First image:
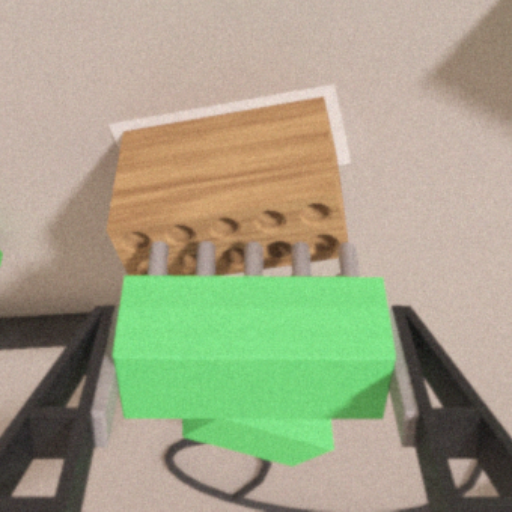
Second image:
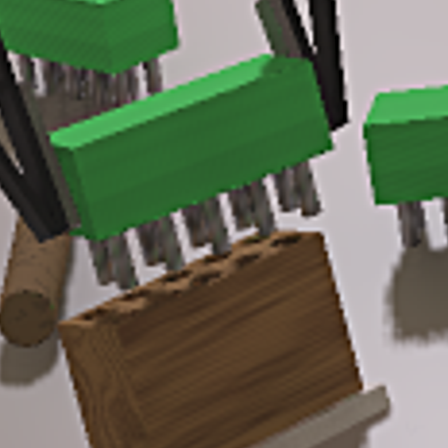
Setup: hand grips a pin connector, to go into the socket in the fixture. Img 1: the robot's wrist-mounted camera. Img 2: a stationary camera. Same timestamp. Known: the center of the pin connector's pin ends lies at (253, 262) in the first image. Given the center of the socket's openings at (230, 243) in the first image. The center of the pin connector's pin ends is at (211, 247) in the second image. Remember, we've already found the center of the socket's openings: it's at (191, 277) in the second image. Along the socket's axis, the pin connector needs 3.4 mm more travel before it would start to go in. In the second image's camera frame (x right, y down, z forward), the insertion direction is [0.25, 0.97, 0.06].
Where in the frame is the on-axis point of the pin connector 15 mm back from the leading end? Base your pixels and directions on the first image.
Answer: (253, 337)

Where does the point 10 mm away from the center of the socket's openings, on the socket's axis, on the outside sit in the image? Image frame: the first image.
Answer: (229, 289)

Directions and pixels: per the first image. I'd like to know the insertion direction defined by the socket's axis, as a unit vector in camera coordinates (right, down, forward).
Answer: [0.00, -0.61, 0.79]

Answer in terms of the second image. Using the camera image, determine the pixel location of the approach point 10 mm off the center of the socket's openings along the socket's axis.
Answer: (174, 215)

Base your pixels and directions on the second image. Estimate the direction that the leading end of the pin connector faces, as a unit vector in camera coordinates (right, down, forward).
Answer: [0.25, 0.97, 0.07]

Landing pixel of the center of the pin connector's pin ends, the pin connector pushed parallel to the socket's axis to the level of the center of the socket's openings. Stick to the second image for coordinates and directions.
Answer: (217, 268)

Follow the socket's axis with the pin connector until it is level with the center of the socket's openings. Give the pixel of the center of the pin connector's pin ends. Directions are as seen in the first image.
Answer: (252, 247)

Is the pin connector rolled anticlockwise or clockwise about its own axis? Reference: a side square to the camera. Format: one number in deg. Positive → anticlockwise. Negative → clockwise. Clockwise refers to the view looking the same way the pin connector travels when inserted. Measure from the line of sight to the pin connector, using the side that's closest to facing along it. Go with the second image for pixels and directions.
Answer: +21

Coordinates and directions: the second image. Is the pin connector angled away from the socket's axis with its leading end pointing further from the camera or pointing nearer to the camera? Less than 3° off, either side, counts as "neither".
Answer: neither

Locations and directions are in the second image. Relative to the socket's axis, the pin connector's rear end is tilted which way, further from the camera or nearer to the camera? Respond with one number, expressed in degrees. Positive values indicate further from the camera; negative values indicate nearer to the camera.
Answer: -1

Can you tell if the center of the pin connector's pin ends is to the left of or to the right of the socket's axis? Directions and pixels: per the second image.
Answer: Right

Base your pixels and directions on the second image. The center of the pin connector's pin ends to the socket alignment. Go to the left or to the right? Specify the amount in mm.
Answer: 4.2 mm left

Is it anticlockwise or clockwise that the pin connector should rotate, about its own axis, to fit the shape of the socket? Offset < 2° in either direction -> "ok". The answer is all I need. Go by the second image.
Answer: Anticlockwise

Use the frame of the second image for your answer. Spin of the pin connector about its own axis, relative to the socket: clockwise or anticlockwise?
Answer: Clockwise

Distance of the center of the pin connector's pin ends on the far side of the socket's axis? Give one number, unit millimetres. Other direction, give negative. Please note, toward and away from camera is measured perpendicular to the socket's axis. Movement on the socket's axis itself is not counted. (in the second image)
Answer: +0.4

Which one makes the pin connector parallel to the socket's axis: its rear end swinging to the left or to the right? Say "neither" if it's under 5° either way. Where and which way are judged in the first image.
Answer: neither

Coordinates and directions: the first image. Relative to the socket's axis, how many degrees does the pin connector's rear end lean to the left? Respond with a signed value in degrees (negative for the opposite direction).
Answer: 0
